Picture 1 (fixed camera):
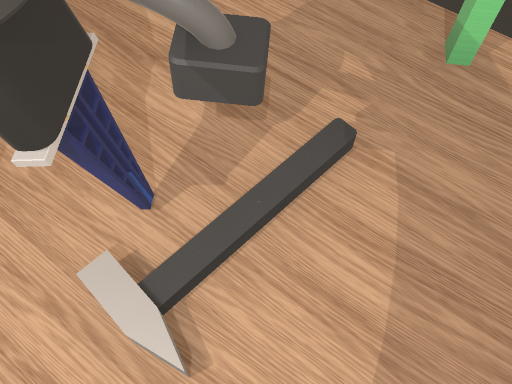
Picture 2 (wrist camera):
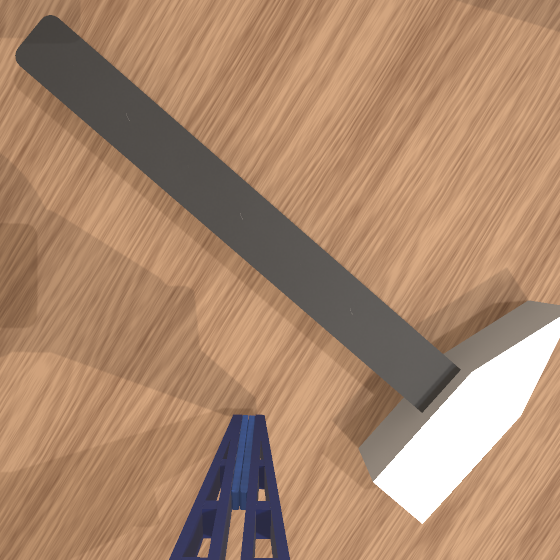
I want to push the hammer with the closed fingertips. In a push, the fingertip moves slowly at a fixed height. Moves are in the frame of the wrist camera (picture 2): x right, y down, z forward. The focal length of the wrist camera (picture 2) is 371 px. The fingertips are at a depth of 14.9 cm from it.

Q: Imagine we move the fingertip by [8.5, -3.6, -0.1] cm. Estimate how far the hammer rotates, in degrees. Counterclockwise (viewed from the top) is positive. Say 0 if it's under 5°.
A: -49

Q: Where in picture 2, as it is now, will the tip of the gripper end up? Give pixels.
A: [462, 332]

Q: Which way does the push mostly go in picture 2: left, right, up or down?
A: right
